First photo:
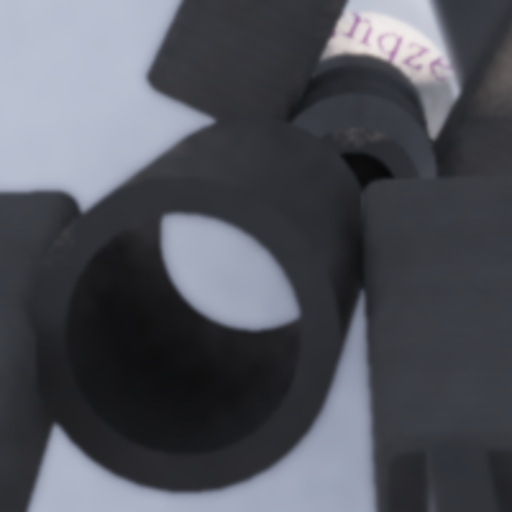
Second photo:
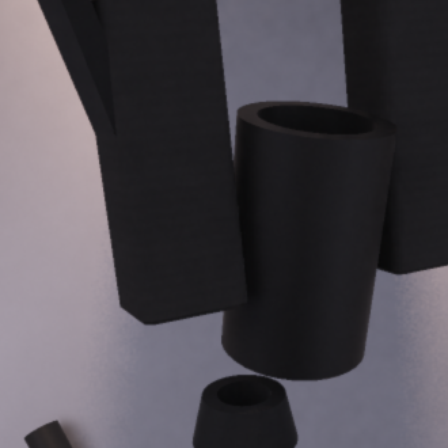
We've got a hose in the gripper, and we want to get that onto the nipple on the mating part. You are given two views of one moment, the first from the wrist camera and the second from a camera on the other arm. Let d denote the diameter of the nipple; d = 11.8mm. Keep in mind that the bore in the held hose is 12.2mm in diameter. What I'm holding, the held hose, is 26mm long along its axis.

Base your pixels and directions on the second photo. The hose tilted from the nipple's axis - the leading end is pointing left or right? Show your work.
Leading end at [292, 346]
20 mm back along its center line: [311, 174]
If it were straight, that would be at [291, 171]
The difference has a component of 19.6 px right
At about 9.65 px/mm, that's 19.6 / 9.65 = 2.0 mm
Its back end leans asin(2.0 / 20) = 6° that way, so its leading end points left
Answer: Left
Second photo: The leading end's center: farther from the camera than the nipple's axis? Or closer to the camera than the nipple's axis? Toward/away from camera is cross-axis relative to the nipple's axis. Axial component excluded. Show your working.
The second photo: leading end at [292, 346], nipple at [243, 393]
The first photo: leading end at [252, 237], nipple at [354, 194]
Let g be the gap along the axis, d the offset away from the second photo's camera, and s the offset to the right in the second photo
s ≈ 5.5 mm
In the second photo it looks 5.0 mm out along the axis: 0.89 g + 0.46 d - 0.02 s = 5.0
In the first photo it looks 2.8 mm out along the axis: 0.25 g + 0.89 d - 0.37 s = 2.8
Solving: g = 3.4 mm, d = 4.5 mm
Answer: Farther
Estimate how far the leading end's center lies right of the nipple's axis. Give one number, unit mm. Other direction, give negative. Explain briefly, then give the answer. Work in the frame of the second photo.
Leading end at [292, 346], nipple at [243, 393]
Gap along the axis ≈ 3.4 mm
Pushed straight on, it lands at [293, 373]
Its miss has a component of 49.7 px right
Scale that way ≈ 8.96 px/mm
Offset = 49.7 / 8.96 = 5.5 mm
Answer: 5.5
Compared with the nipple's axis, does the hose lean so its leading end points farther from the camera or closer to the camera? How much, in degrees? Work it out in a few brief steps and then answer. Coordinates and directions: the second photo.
Leading end at [292, 346]
20 mm back along its center line: [311, 174]
If it were straight, that would be at [291, 171]
The difference has a component of 2.2 px closer to the camera
At about 2.29 px/mm, that's 2.2 / 2.29 = 1.0 mm
Its back end leans asin(1.0 / 20) = 3° that way, so its leading end points farther from the camera
Answer: 3 deg farther
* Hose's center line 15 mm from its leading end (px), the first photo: [216, 287]
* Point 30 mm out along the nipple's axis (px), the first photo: [355, 344]
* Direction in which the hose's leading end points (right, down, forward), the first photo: [0.09, 0.01, 1.00]
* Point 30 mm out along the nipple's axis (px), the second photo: [234, 115]
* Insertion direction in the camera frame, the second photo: [0.00, 0.92, 0.38]
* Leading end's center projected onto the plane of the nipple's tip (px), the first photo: [255, 223]
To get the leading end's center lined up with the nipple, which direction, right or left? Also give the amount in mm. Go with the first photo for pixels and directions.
6.9 mm right
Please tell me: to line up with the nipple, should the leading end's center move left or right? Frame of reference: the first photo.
Right
